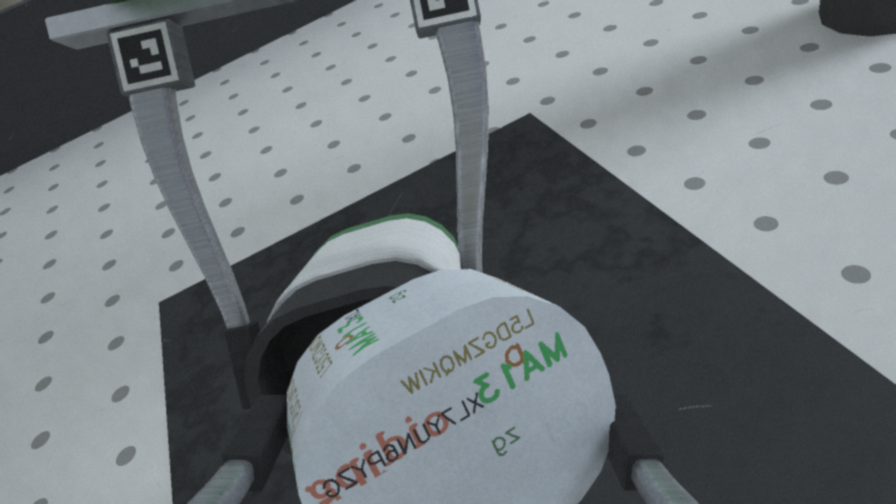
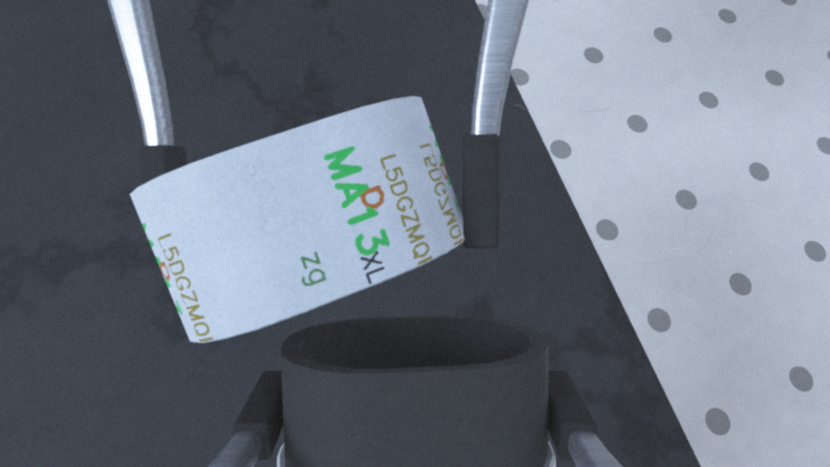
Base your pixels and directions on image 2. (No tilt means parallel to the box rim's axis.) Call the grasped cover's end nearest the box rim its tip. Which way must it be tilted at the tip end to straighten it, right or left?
left
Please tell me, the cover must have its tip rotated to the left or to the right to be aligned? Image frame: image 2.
To the left.
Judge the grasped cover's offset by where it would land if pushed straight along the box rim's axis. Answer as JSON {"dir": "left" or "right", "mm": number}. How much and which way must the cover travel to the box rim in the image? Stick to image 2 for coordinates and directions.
{"dir": "right", "mm": 17.4}
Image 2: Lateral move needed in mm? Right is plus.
17.4 mm
